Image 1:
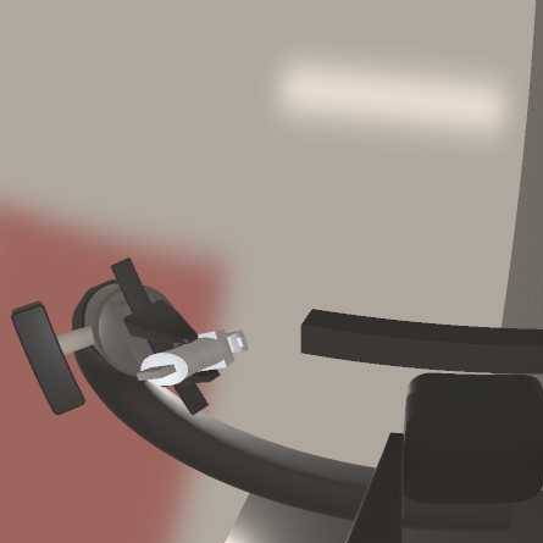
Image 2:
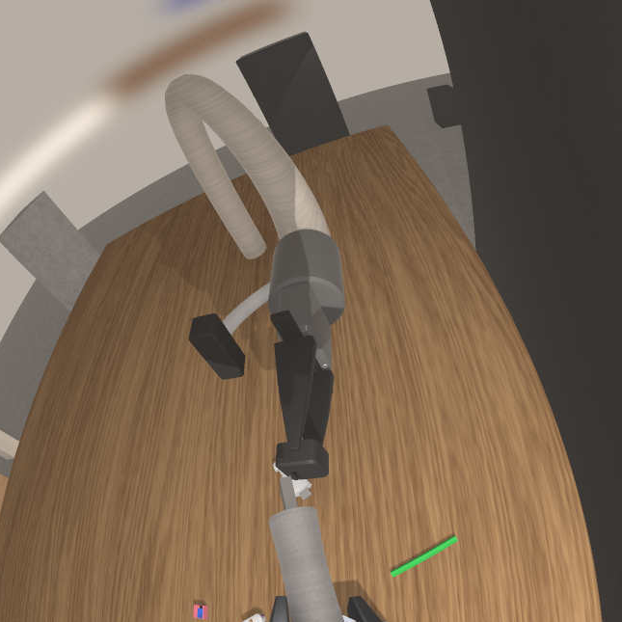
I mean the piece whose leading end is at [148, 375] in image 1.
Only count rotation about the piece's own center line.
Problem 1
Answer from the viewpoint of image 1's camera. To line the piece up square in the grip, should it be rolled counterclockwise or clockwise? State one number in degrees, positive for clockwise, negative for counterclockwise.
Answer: -4
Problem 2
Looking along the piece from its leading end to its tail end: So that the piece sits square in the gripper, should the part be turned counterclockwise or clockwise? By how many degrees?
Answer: counterclockwise, 4 degrees
